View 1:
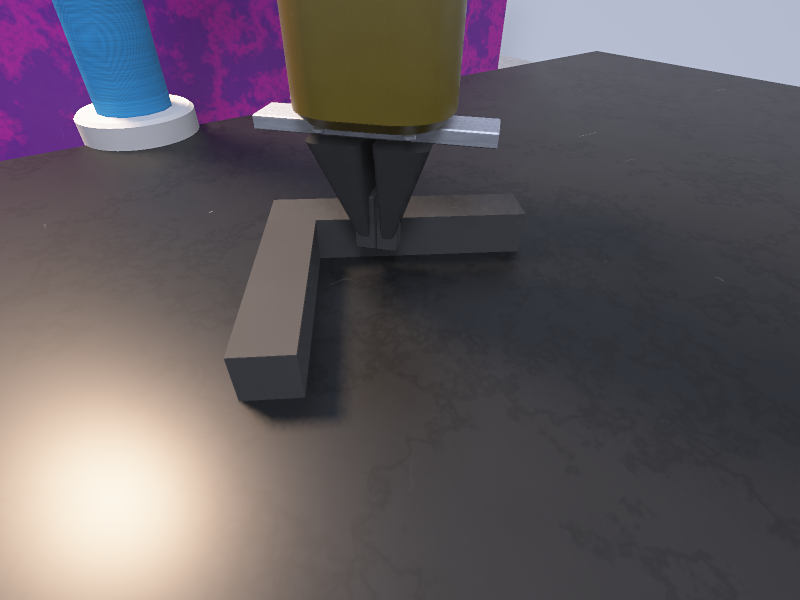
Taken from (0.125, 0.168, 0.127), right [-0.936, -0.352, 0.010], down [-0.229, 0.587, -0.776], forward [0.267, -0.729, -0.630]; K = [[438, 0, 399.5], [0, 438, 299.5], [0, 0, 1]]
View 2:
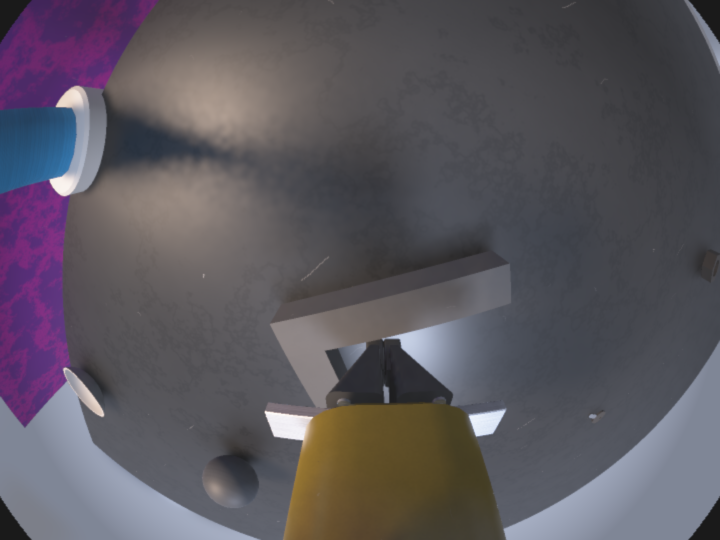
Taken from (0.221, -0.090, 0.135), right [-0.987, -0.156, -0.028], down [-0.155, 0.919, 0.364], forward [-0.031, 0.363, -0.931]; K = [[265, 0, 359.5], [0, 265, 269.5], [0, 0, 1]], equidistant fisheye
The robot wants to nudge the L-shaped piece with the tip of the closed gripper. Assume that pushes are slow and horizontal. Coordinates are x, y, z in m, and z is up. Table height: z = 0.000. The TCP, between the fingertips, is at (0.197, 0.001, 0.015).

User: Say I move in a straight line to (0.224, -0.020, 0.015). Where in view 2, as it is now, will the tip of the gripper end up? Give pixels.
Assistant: (340, 308)

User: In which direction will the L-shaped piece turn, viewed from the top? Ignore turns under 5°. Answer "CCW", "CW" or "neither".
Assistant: CCW

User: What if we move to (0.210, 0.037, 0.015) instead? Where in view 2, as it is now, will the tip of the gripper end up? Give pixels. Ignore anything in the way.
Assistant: (351, 386)

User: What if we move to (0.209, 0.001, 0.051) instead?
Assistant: (360, 391)

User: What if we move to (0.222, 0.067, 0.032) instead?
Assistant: (325, 431)
